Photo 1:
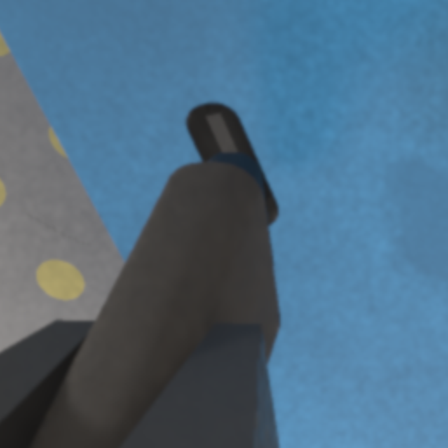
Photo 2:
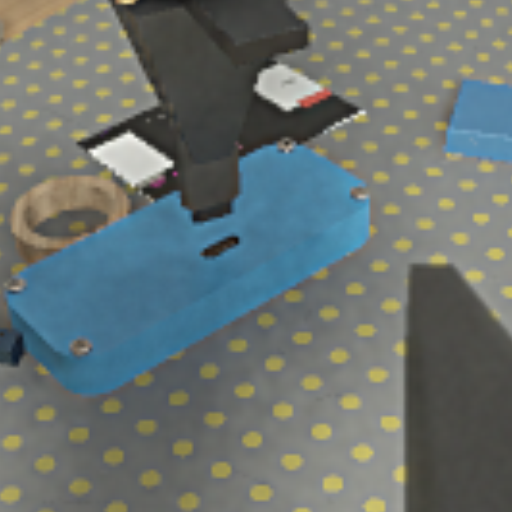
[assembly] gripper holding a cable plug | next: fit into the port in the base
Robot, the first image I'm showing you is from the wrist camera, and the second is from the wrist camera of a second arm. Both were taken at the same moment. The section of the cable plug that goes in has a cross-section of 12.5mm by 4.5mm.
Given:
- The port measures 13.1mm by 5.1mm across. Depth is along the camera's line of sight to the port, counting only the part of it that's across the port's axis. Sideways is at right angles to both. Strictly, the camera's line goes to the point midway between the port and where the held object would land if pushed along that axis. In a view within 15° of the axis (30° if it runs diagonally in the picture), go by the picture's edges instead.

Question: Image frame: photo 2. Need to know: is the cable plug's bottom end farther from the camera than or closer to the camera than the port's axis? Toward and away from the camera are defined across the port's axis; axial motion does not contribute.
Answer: farther

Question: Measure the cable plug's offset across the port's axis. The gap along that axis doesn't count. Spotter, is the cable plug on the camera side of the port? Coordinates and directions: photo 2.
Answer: No
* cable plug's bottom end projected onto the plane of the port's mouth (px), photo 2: (214, 242)

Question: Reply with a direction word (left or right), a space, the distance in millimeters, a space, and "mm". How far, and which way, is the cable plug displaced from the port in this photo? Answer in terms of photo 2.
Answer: left 1.5 mm

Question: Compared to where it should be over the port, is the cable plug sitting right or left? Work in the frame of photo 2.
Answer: left
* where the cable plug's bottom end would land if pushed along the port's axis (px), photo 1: (264, 162)
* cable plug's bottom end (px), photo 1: (242, 217)

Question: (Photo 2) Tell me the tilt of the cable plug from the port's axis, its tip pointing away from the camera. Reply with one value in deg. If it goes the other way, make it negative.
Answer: 0
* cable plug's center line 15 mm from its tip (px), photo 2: (208, 172)
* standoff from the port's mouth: 9.8 mm
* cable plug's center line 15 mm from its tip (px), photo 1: (201, 318)
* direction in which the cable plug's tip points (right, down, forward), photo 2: [0.01, 0.73, 0.68]
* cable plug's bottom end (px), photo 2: (212, 215)
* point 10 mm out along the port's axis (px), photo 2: (218, 219)

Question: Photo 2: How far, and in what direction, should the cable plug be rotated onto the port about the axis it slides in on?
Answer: 15 degrees counterclockwise

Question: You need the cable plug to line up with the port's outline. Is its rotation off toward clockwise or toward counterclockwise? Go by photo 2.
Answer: It's off toward clockwise.
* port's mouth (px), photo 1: (233, 168)
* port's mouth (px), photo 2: (220, 246)
